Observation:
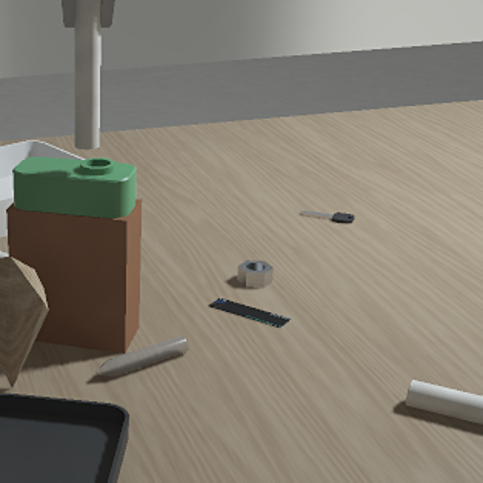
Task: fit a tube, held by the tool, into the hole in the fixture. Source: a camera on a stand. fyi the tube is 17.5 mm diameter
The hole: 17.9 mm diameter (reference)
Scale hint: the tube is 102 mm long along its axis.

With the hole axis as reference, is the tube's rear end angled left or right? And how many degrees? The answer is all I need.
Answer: right, 1°
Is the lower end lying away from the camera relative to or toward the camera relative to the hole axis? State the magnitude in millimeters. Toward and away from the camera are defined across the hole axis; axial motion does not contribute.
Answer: Can't tell exactly from this view: somewhere between 13.0 mm toward and 2.0 mm away. A closer look or another angle would help.
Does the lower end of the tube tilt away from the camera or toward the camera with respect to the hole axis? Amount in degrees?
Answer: 0°
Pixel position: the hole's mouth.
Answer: (97, 163)
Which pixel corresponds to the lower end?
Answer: (86, 145)
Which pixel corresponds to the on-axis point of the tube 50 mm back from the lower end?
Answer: (87, 74)
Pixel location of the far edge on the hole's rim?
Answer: (97, 159)
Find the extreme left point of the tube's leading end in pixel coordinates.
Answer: (74, 145)
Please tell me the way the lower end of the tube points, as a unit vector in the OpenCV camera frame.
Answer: [0.03, 0.88, 0.47]
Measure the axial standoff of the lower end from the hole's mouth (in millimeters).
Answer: 13.5 mm
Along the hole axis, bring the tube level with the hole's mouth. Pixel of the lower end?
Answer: (86, 164)
